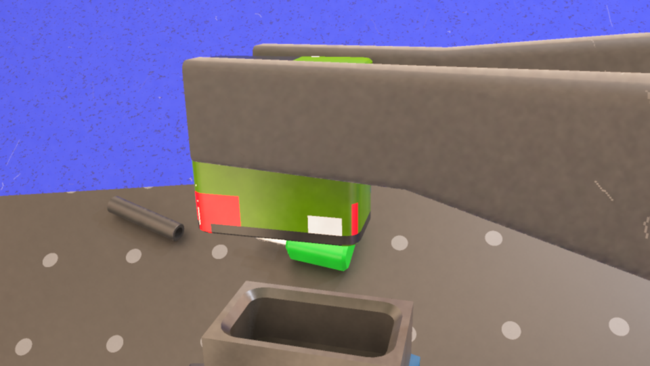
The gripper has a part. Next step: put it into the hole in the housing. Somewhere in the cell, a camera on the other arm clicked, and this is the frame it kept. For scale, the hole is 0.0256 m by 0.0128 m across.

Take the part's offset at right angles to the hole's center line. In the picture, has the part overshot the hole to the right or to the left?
It has overshot to the left.

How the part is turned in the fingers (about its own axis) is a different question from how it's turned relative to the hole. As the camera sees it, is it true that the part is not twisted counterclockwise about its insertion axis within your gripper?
No
